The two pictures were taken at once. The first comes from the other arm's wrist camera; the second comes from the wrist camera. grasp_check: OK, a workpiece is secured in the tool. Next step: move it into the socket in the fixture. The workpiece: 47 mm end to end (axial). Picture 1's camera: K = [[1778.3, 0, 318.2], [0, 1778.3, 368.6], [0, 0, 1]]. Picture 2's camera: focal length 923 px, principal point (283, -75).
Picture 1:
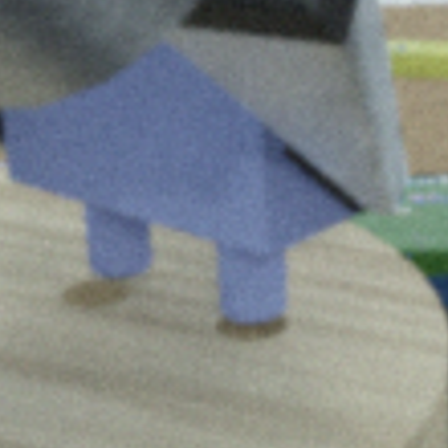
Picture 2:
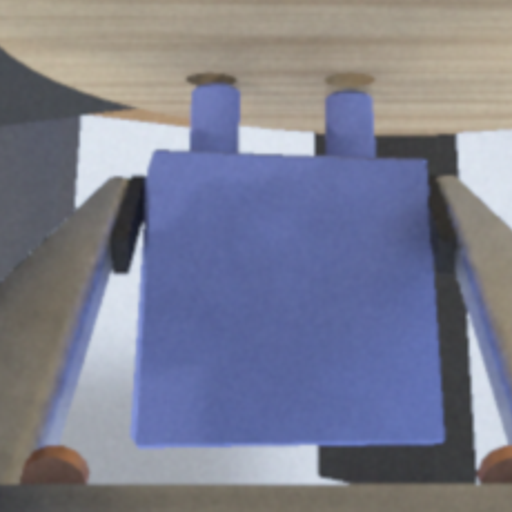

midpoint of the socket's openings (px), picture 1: (171, 309)
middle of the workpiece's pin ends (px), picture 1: (186, 289)
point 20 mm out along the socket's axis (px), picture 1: (158, 136)
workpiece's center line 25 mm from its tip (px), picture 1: (169, 72)
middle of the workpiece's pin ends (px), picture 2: (283, 92)
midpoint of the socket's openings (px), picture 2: (280, 80)
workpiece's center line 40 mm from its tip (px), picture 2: (283, 385)
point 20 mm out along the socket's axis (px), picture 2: (280, 219)
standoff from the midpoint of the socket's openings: 0.9 mm
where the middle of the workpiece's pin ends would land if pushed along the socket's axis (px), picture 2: (283, 86)
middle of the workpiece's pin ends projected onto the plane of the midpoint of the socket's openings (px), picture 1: (186, 296)
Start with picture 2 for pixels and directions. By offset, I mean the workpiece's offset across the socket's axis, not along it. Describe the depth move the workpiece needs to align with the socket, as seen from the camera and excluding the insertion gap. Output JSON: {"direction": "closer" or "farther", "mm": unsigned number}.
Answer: {"direction": "closer", "mm": 3.7}
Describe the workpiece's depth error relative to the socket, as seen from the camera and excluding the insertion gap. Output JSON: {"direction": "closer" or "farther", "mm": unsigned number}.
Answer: {"direction": "farther", "mm": 3.7}
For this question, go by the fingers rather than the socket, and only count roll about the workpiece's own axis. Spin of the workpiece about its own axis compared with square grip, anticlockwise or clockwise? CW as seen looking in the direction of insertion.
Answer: clockwise
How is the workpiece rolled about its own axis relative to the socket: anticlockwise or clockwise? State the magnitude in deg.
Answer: clockwise, 11°
